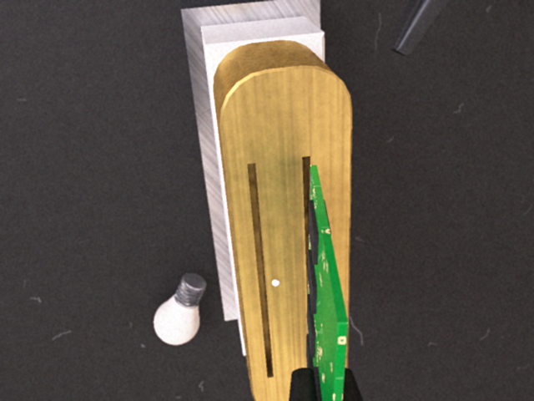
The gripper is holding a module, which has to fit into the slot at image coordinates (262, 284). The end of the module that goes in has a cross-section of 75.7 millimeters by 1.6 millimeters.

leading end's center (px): (310, 286)
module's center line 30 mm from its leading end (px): (320, 370)
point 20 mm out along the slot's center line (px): (273, 334)
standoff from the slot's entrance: 0.0042 m
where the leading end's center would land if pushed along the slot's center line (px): (307, 277)
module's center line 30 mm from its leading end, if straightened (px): (340, 368)
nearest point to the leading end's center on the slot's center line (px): (264, 293)
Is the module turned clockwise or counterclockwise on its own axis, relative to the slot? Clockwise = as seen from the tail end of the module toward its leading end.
clockwise
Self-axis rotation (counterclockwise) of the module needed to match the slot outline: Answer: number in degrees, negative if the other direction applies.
2
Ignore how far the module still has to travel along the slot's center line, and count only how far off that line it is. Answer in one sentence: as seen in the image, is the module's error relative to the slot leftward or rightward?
Its error is rightward.
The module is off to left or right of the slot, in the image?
Right
